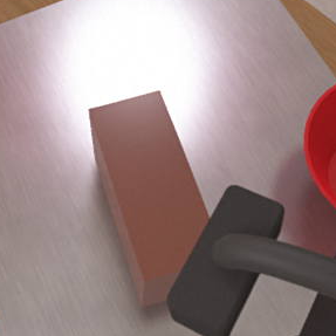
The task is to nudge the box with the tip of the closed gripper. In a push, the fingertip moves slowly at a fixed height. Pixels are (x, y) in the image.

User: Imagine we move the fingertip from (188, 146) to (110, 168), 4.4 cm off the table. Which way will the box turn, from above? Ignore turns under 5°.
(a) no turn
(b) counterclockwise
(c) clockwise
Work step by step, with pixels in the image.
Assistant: In the image, it goes mostly left.
The center of mass is at (150, 201).
The push's line passes above the center of mass.
Pushing left, above the center of mass, turns it counterclockwise.
Answer: b
